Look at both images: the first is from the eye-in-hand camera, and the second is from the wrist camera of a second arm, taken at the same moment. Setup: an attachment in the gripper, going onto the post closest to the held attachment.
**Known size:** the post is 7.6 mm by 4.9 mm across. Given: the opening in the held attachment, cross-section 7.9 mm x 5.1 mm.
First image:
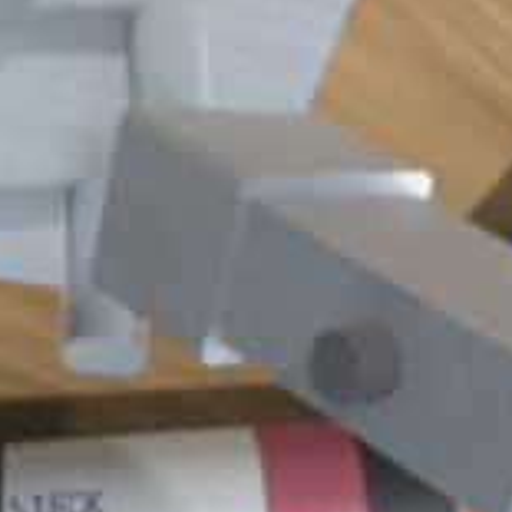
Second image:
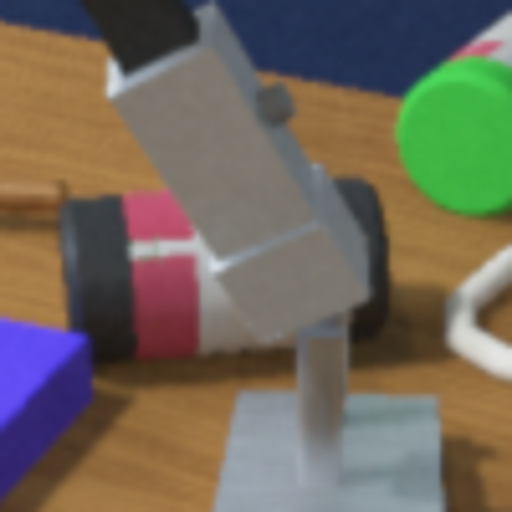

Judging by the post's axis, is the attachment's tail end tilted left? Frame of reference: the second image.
yes
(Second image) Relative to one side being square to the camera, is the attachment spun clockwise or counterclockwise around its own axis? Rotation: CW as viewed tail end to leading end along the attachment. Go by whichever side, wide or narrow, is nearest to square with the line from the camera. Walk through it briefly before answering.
Across its leading end, its midline runs from (258, 313) to (369, 267)
Square to the camera, that would run from (261, 324) to (365, 257)
So it's rolled about 18° clockwise
So: clockwise
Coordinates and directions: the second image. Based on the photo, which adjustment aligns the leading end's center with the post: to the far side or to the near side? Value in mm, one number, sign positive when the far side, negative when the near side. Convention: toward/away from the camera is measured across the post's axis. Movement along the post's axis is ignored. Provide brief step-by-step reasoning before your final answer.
The second image: leading end at (313, 291), post at (322, 331)
The first image: leading end at (208, 195), post at (172, 176)
Let g be the gap along the axis, d the offset away from the second image's camera, and s the offset to the right in the second image
s ≈ -1.5 mm
In the second image it looks 6.2 mm out along the axis: 0.94 g + 0.35 d = 6.2
In the first image it looks 1.7 mm out along the axis: 0.59 g + 0.78 d - 0.21 s = 1.7
Solving: g = 8.3 mm, d = -4.5 mm
So: +4.5
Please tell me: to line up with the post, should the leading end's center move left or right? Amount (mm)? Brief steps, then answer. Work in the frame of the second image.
Leading end at (313, 291), post at (322, 331)
Gap along the axis ≈ 8.4 mm
Pushed straight on, it lands at (312, 342)
Its miss has a component of 9.8 px left
Scale that way ≈ 6.37 px/mm
Offset = 9.8 / 6.37 = 1.5 mm
So: 1.5 mm right
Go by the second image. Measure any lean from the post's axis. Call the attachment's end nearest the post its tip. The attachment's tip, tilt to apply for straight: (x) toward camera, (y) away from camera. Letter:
x
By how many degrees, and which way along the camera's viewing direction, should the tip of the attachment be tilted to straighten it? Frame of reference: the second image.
19° toward the camera
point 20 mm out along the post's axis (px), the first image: (180, 319)
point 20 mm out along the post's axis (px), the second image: (325, 209)
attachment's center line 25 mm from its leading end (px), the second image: (237, 170)
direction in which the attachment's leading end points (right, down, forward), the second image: [0.48, 0.64, 0.61]
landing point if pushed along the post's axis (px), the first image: (204, 140)
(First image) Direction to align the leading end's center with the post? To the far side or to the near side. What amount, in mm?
4.0 mm to the far side
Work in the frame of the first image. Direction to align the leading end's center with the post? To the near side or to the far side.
far side
